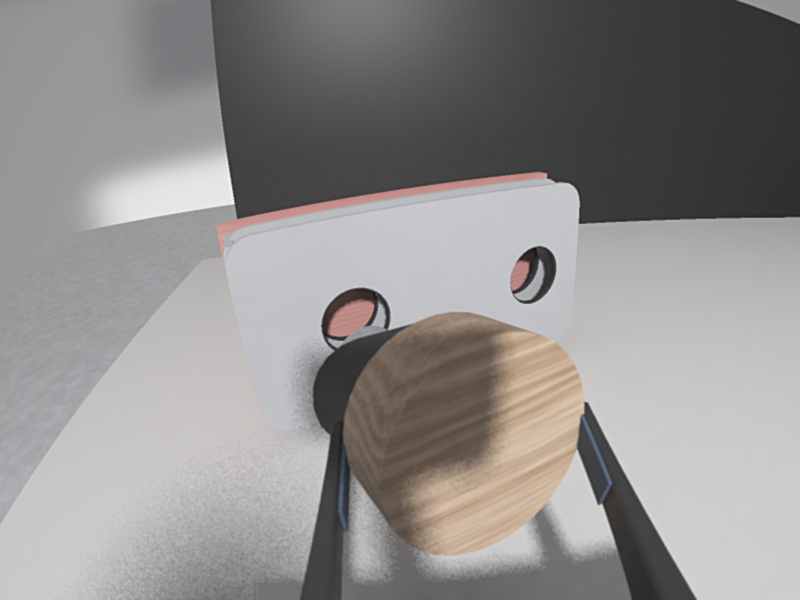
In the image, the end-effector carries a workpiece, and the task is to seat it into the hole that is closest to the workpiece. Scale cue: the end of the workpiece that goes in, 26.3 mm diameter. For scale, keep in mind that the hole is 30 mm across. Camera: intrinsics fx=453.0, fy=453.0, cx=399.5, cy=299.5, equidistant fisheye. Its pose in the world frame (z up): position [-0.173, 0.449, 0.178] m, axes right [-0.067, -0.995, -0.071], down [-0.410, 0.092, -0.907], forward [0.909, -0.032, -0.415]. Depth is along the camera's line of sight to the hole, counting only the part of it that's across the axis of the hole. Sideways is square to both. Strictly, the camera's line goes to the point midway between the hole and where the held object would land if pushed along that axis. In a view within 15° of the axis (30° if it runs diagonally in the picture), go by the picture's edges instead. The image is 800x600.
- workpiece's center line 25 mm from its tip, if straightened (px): [395, 393]
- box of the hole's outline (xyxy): [323, 289, 388, 353]
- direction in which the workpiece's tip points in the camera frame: [-0.43, -0.17, 0.89]
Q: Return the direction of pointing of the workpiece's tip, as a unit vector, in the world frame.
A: [0.90, 0.38, -0.19]
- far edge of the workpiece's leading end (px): [387, 380]
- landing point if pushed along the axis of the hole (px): [344, 327]
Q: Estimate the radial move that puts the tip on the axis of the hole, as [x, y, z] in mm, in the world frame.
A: [2.0, -5.5, 0.8]
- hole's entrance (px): [356, 322]
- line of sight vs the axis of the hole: 31°
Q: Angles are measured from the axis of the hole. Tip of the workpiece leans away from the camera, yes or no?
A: Yes
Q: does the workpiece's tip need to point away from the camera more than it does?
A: no
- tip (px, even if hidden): [368, 359]
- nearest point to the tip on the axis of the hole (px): [382, 353]
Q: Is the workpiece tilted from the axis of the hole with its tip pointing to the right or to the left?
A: left
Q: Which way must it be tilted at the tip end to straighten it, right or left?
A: right
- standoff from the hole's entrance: 29.7 mm
